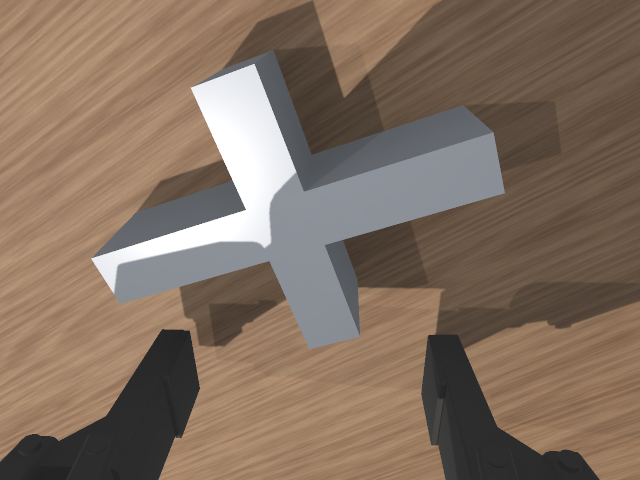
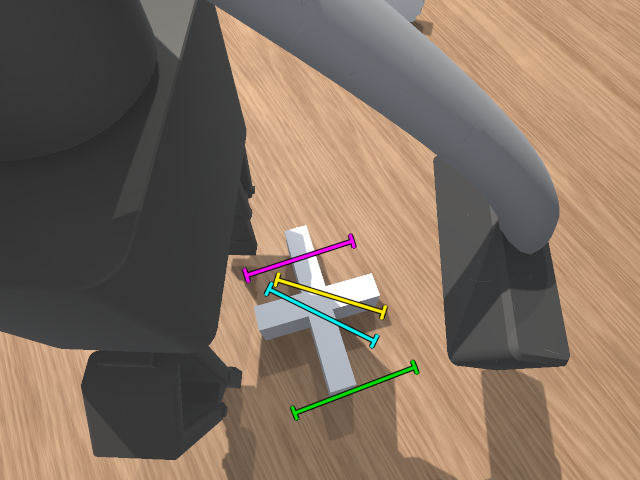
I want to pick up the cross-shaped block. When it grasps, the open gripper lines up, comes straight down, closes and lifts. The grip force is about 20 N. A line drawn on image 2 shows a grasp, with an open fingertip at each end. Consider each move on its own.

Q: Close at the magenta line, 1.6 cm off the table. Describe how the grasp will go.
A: It's held firmly, and lifts cleanly.

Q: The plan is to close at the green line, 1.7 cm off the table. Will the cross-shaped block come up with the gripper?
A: Yes.

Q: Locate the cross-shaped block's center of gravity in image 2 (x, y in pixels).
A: (317, 307)
